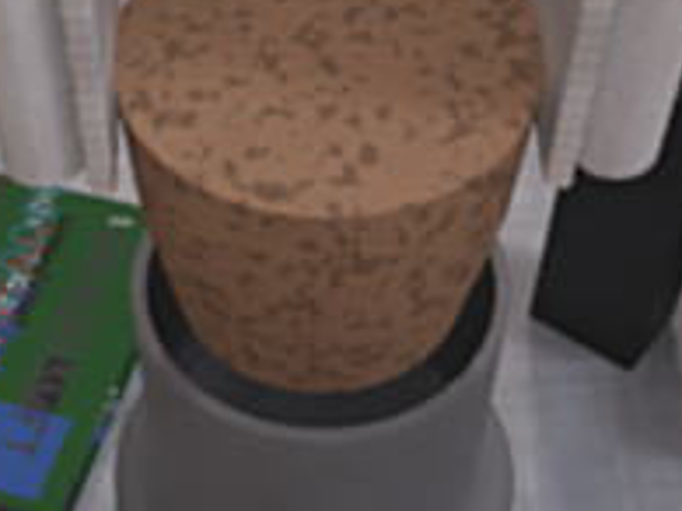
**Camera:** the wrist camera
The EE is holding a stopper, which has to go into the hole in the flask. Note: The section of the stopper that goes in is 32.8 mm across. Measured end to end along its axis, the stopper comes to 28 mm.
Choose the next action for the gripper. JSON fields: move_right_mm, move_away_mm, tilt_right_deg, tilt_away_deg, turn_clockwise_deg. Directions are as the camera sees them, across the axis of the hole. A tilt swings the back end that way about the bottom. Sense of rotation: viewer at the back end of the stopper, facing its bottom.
{"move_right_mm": 0.1, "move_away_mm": 0.1, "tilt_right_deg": 0, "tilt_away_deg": 0, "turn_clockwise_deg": 0}
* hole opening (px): (320, 281)
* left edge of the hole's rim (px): (145, 275)
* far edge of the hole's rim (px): (325, 149)
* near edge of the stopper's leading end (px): (315, 391)
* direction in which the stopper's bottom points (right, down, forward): [0.01, 0.52, 0.85]
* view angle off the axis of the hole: 38°
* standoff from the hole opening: 1 mm
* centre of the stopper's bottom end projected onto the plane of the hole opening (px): (319, 281)
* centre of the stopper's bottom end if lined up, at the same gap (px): (320, 272)
